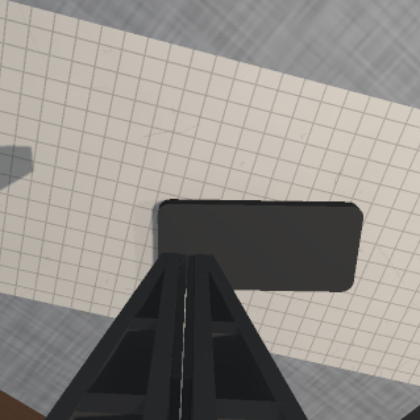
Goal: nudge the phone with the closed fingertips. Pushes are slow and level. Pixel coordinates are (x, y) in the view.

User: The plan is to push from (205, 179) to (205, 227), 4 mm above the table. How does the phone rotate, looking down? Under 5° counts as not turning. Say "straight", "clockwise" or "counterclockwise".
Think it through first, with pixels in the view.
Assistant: In the view, it goes mostly down.
The center of mass is at (257, 246).
The push's line passes left of the center of mass.
Pushing down, left of the center of mass, turns it counterclockwise.
Answer: counterclockwise
